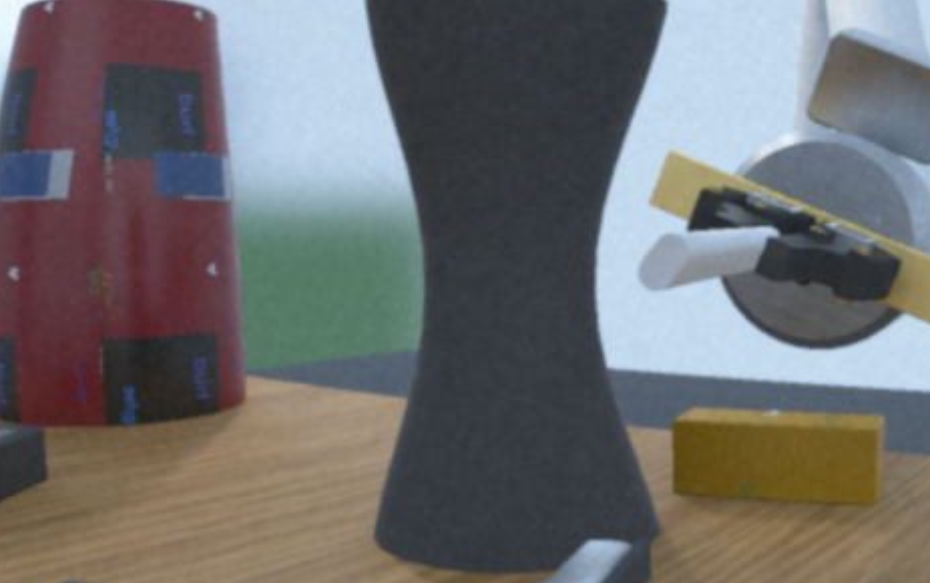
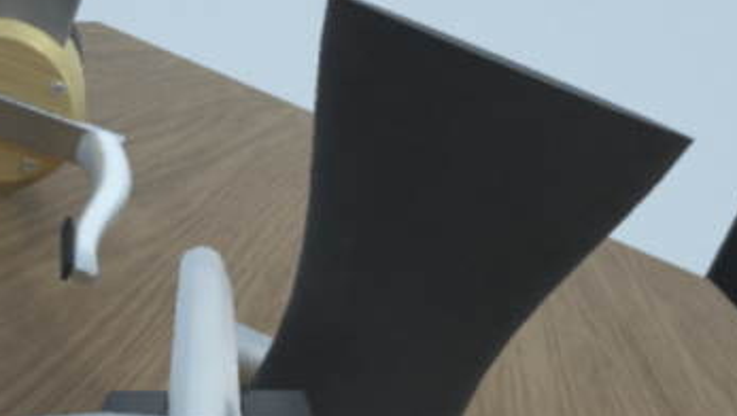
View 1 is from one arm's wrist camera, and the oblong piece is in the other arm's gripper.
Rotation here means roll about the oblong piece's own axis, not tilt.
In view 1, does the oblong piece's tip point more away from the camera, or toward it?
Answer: Toward
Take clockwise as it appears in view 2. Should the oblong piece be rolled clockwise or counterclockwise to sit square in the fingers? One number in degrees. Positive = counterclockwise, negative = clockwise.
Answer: -17.5
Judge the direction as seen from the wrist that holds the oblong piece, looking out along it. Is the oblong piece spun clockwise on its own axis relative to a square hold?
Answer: No
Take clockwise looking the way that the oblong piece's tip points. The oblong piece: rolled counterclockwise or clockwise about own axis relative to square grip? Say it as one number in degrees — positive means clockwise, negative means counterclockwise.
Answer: -17.5
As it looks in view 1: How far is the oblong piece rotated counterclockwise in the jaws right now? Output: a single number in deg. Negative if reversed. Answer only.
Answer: -17.5
